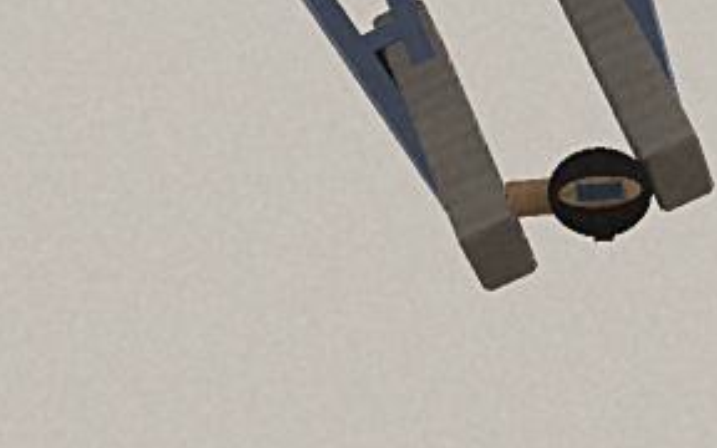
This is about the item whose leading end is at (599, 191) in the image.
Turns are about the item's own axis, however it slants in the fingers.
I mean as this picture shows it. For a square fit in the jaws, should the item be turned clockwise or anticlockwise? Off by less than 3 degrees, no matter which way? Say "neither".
anticlockwise
